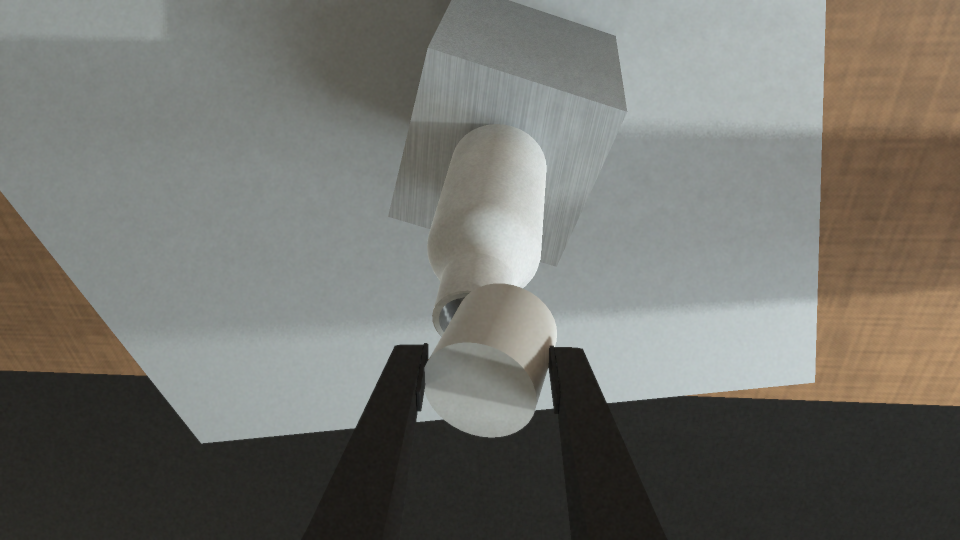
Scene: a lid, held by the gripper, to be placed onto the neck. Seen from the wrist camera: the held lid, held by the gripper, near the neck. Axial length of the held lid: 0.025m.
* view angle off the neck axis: 43°
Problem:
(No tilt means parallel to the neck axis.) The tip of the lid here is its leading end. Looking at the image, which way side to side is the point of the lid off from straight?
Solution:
Right
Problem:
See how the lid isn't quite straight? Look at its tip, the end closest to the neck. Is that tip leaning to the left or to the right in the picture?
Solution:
Right
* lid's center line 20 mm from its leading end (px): (484, 378)
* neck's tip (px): (470, 322)
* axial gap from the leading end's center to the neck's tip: 5.4 mm
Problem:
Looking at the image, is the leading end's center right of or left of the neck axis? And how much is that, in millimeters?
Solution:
right, 8.8 mm
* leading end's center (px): (506, 327)
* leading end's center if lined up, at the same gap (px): (468, 336)
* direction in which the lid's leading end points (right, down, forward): [0.27, -0.48, 0.84]
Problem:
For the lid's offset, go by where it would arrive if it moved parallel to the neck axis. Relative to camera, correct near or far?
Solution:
Far
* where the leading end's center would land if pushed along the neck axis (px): (507, 313)
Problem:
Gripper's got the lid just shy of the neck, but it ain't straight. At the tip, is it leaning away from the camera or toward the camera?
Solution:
Away
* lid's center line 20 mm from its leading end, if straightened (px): (498, 389)
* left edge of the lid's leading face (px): (457, 315)
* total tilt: 12°
